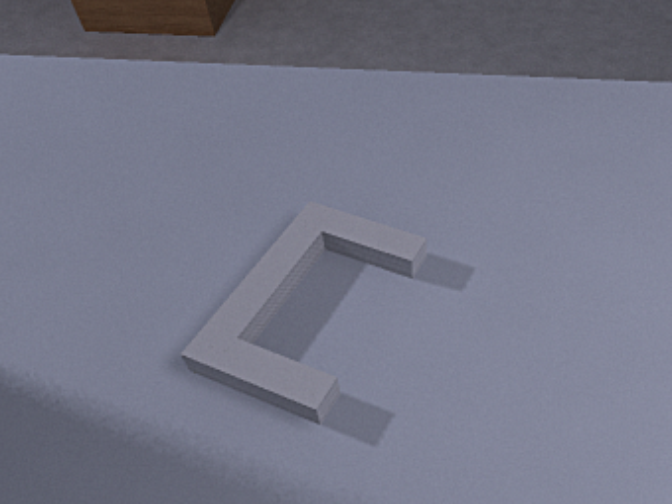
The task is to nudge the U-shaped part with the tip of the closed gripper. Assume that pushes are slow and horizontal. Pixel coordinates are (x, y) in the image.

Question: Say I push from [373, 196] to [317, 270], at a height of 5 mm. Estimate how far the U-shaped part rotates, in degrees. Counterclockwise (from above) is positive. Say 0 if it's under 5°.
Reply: 0
